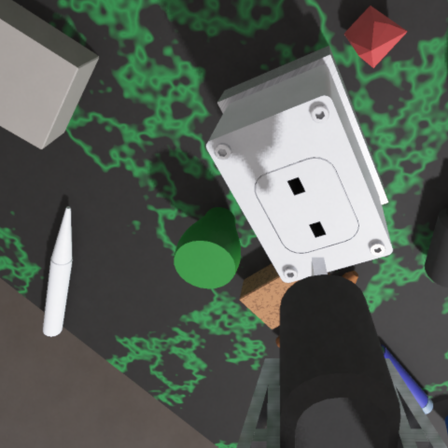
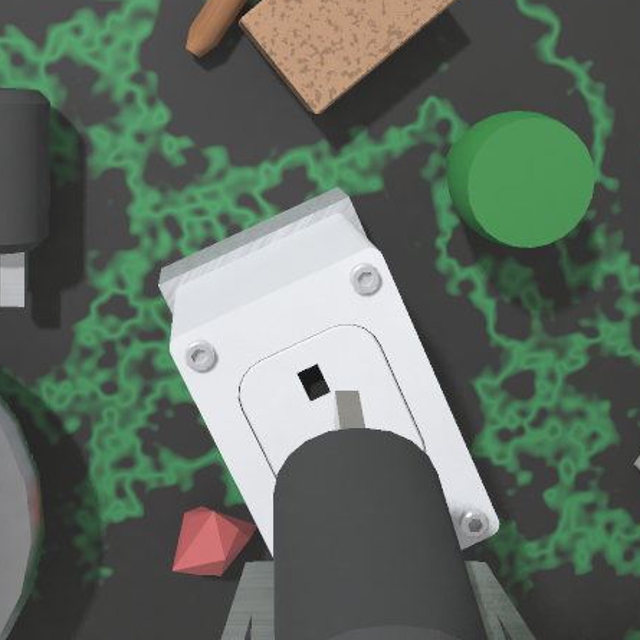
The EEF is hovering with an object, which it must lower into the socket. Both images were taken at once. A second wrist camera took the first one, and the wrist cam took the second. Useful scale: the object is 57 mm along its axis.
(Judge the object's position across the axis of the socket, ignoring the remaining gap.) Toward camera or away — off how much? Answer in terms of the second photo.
11 mm toward the camera.
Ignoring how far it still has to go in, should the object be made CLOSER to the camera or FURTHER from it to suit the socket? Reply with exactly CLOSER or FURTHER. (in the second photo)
FURTHER
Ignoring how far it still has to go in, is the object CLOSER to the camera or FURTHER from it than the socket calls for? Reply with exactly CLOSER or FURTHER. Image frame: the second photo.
CLOSER
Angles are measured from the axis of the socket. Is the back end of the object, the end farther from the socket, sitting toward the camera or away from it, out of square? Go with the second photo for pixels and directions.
Away from it
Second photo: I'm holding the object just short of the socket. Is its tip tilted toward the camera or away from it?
Toward the camera.
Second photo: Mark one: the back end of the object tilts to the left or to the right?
left
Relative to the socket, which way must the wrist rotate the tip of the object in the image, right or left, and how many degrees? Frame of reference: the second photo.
Left, 8 degrees
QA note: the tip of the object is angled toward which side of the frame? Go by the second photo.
Right
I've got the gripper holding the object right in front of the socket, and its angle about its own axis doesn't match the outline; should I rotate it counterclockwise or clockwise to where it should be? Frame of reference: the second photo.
Rotate it 24° counterclockwise.
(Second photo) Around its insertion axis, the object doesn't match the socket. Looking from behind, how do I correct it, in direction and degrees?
Counter-clockwise by 24°
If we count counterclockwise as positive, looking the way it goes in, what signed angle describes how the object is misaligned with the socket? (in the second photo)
-24°
